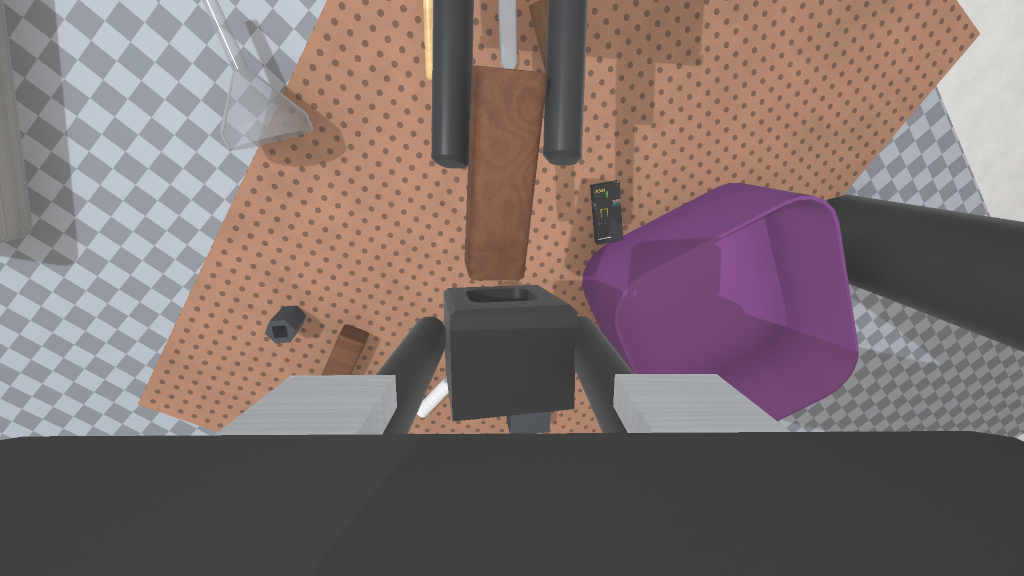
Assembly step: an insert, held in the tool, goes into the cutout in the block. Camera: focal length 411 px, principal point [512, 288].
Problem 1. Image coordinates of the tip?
[493, 267]
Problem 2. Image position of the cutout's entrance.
[500, 294]
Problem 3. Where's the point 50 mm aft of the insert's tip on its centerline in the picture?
[503, 133]
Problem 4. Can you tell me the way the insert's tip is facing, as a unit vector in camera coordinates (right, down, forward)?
[-0.09, 0.88, 0.47]
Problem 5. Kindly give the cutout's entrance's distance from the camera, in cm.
15.1 cm
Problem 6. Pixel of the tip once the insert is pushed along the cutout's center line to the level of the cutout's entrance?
[493, 288]
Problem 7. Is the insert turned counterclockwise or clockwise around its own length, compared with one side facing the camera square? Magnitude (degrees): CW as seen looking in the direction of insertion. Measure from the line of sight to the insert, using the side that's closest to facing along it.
counterclockwise, 12.1 deg
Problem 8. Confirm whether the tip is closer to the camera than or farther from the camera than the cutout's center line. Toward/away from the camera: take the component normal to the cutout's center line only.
farther
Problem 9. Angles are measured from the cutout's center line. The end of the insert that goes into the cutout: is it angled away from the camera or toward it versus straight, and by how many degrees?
Away from the camera, 18.5°
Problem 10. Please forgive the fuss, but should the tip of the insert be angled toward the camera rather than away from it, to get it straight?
Yes
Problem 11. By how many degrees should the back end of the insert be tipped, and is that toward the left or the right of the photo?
4.5°, toward the left.
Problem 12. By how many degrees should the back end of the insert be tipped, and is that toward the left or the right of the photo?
4.5°, toward the left.
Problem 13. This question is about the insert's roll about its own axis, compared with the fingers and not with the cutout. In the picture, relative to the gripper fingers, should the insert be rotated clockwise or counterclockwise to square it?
It should be rotated clockwise.
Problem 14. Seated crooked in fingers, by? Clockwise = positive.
-26.8°
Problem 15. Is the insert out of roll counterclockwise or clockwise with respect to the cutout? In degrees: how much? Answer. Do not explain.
counterclockwise, 1.4 deg
